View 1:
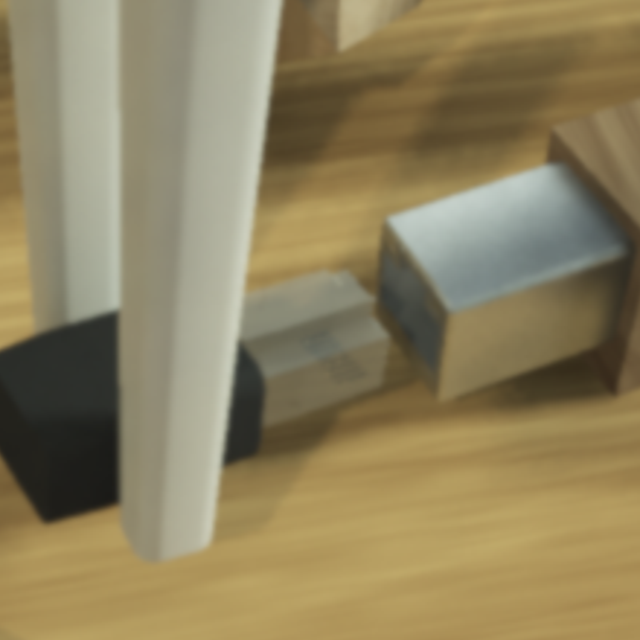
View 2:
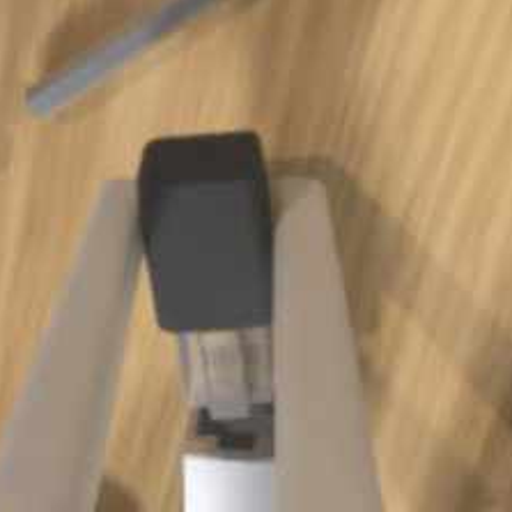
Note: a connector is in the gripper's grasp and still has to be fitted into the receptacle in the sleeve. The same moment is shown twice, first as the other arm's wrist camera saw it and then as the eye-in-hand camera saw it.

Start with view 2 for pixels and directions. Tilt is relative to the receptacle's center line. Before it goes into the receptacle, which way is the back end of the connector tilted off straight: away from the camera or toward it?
The back end is tilted 6.4° toward the camera.
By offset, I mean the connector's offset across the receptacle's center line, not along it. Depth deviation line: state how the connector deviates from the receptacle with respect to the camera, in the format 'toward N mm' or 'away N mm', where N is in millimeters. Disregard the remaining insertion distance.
toward 2 mm
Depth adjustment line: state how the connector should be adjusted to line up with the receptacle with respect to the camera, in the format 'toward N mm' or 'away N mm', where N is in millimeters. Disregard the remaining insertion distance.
away 2 mm
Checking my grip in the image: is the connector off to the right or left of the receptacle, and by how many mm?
Left, 1 mm
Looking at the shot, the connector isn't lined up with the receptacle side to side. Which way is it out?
Left
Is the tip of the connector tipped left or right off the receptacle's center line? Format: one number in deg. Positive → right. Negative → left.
5.8
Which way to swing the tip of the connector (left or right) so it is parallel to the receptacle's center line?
Left
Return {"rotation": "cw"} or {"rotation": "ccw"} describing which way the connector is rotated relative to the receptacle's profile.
{"rotation": "ccw"}
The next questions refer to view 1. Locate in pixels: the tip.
x=355, y=326
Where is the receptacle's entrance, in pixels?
x=409, y=311
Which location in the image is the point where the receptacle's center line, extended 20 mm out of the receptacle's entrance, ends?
x=231, y=372
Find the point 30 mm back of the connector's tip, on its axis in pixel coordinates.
x=85, y=416
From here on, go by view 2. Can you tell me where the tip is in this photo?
x=231, y=386
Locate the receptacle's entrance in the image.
x=239, y=419
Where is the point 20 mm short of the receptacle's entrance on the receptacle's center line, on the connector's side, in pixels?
x=239, y=296
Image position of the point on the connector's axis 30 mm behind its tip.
x=206, y=206
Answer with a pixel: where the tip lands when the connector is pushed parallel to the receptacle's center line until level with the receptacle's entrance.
x=231, y=428
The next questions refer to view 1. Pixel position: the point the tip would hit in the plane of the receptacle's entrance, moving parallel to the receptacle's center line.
x=415, y=306
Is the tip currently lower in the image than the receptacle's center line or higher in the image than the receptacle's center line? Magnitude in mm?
0 mm
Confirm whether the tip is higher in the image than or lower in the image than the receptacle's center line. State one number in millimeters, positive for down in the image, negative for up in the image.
0
